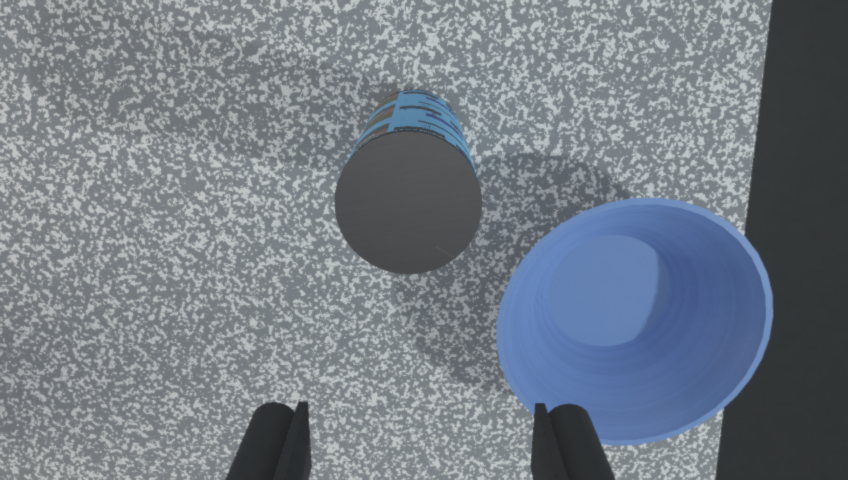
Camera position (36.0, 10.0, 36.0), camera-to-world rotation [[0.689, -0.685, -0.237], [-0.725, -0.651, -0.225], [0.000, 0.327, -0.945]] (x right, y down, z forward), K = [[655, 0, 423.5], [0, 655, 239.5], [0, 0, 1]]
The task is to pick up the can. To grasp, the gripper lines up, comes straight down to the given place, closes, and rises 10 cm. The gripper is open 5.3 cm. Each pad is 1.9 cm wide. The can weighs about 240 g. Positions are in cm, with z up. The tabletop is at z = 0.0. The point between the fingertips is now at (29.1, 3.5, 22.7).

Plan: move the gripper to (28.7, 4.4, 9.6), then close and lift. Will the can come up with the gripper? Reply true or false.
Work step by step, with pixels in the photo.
Open fingertips: (339, 241) and (464, 242)
Their height above the table: 9.6 cm
Way in: clear.
The fingers overlap it by 3.8 cm from their tips.
They meet a corner or a slope.
That's too steep for friction to hold.
Answer: false

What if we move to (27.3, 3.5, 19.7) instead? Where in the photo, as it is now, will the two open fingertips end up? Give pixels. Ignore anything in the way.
(286, 410) and (471, 411)

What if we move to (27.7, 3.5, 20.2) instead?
(293, 410) and (483, 411)

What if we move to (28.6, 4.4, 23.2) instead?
(261, 438) and (491, 440)
